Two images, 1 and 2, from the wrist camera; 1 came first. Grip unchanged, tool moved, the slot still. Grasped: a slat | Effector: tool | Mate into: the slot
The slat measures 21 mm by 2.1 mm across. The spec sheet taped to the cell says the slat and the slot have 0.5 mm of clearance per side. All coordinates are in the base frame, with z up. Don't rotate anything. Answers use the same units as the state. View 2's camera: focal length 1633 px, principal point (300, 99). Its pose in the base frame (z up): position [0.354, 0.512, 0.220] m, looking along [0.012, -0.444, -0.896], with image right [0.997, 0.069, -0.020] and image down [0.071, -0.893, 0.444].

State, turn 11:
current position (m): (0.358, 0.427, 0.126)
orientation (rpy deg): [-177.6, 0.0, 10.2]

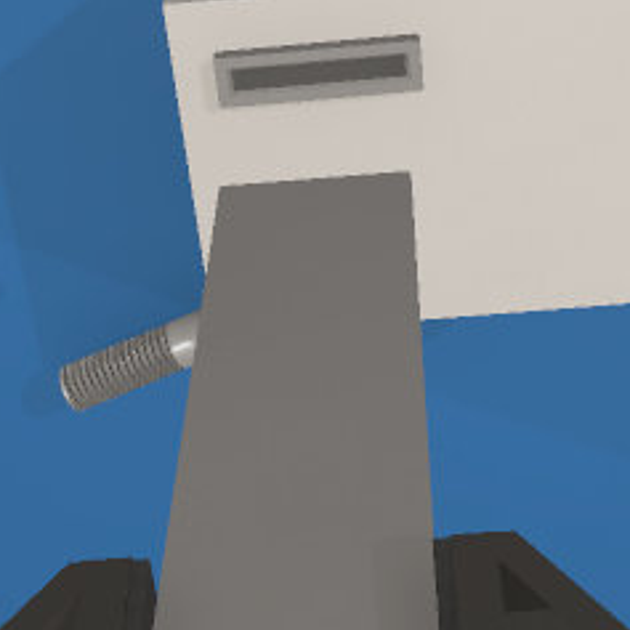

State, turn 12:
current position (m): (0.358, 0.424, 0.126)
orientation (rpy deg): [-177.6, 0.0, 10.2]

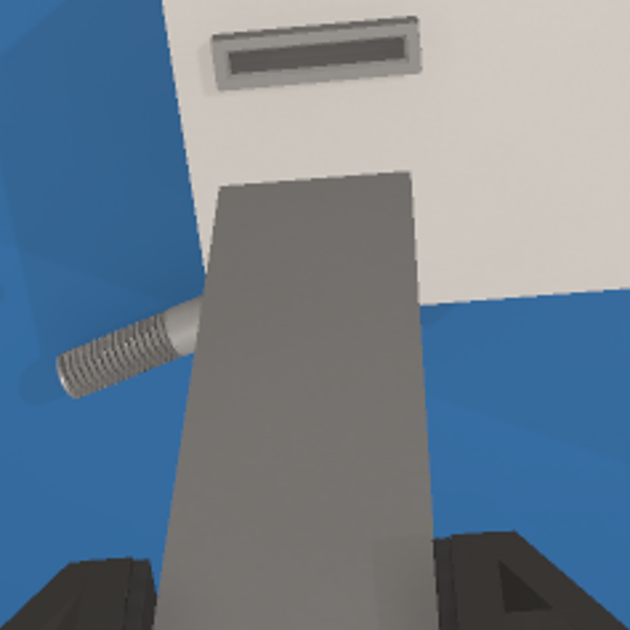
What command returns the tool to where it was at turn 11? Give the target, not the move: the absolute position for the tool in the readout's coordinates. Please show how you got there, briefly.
Now at (0.358, 0.424, 0.126)
Move by (0.000, 0.003, 0.000)
x: 0.358 + 0.000 = 0.358
y: 0.424 + 0.003 = 0.427
z: 0.126 + 0.000 = 0.126
Final answer: (0.358, 0.427, 0.126)
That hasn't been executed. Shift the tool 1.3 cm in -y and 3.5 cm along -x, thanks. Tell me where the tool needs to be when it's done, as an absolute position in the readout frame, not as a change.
(0.323, 0.411, 0.126)
